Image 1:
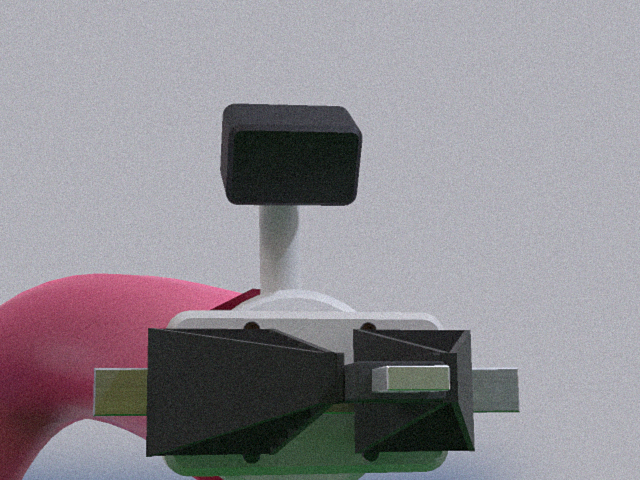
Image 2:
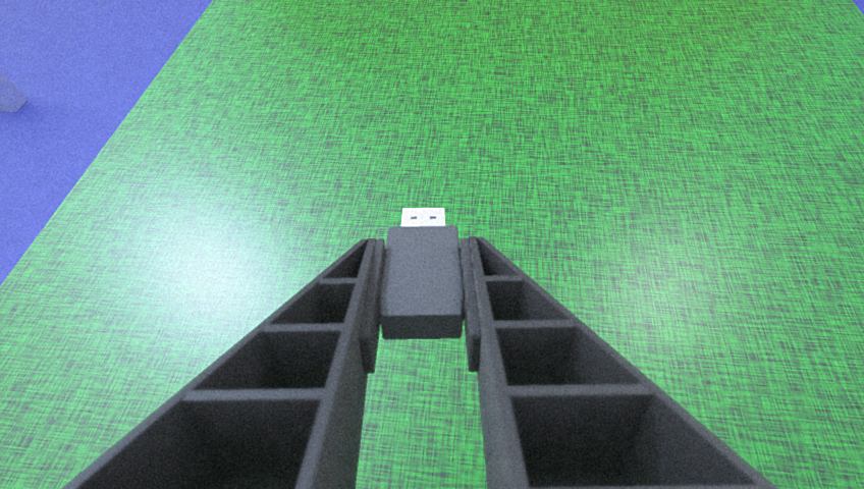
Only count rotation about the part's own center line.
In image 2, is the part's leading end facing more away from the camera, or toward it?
away
